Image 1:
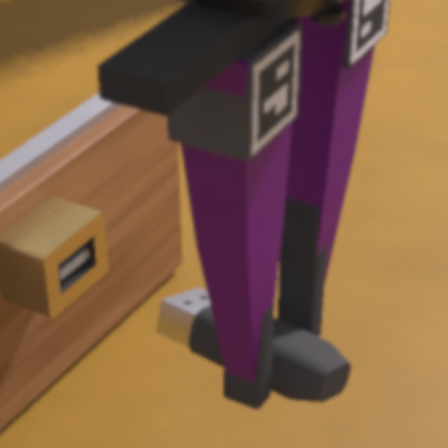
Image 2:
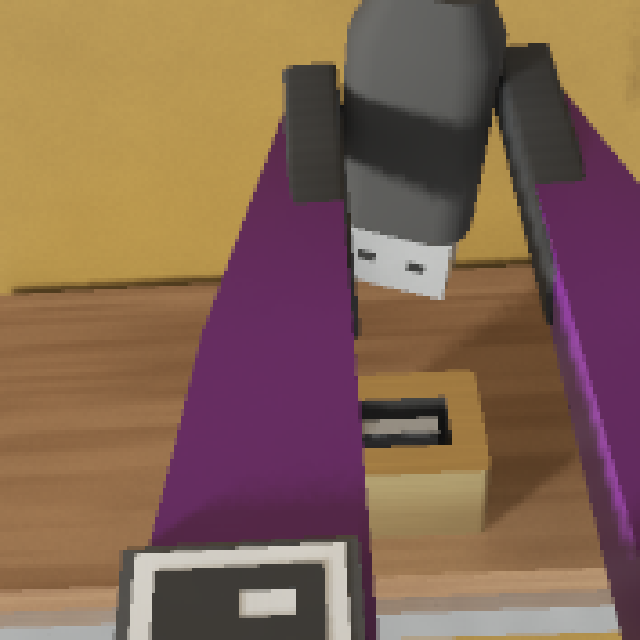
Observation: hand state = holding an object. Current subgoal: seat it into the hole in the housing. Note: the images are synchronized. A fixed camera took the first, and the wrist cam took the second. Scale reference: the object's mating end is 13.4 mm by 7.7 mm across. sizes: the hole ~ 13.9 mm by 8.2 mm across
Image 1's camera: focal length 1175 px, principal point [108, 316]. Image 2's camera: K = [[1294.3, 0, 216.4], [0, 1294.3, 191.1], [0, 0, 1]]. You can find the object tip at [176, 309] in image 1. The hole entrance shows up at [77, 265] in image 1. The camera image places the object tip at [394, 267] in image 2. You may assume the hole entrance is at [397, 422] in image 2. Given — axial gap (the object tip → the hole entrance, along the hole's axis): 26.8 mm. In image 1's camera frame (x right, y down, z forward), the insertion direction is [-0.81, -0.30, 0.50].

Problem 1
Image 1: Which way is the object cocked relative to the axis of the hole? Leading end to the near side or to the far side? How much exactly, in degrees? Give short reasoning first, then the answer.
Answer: If it were straight, the object would be seen about 63° from end-on
It's seen about 59° from end-on
Its tail end leans 63 - 59 = 4° to the near side, so its leading end points to the far side
Final answer: Far side, 4°
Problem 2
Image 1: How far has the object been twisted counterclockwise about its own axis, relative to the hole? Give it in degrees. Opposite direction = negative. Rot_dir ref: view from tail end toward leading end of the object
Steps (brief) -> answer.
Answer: Across its leading end, its midline runs from [173, 325] to [180, 292]
Matched to the hole, that would run from [177, 323] to [176, 294]
So it's rolled about 18° clockwise
Final answer: -18
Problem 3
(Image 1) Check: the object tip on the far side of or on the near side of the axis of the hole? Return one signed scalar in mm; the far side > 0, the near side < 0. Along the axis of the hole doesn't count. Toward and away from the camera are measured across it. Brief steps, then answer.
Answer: Image 1: leading end at [176, 309], hole at [77, 265]
Image 2: leading end at [394, 267], hole at [397, 422]
Let g be the gap along the axis, d the offset away from image 1's camera, and s the offset downward in image 1
s ≈ 1.9 mm
In image 1 it looks 23.6 mm out along the axis: 0.85 g + 0.53 d = 23.6
In image 2 it looks -0.1 mm across the axis (right is positive): -0.8 d + 0.6 s = -0.1
Solving: g = 26.8 mm, d = 1.5 mm
Final answer: 1.5
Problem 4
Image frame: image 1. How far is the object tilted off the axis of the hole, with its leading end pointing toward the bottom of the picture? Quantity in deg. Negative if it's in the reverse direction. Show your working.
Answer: Leading end at [176, 309]
30 mm back along its center line: [291, 362]
If it were straight, that would be at [300, 352]
The difference has a component of 11.7 px toward the bottom of the picture
At about 4.89 px/mm, that's 11.7 / 4.89 = 2.4 mm
Its tail end leans asin(2.4 / 30) = 5° that way, so its leading end points toward the top of the picture
Final answer: -5
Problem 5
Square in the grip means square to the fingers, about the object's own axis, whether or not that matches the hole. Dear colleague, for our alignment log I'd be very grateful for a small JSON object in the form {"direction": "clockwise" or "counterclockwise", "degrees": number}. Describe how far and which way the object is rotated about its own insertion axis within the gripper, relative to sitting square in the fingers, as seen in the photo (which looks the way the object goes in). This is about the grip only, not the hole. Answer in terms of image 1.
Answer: {"direction": "clockwise", "degrees": 18}
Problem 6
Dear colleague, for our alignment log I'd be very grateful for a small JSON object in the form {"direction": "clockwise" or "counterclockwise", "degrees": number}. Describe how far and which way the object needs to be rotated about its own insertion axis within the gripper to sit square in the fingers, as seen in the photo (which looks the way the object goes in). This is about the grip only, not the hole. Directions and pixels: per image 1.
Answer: {"direction": "counterclockwise", "degrees": 18}
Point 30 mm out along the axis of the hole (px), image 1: [189, 304]
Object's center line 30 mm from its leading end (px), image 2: [422, 66]
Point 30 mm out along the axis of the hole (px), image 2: [395, 263]
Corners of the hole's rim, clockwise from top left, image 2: [344, 401], [445, 396], [453, 444], [347, 449]
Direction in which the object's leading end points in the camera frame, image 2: [-0.01, 0.76, 0.65]
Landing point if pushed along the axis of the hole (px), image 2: [396, 407]
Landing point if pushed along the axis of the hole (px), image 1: [78, 274]
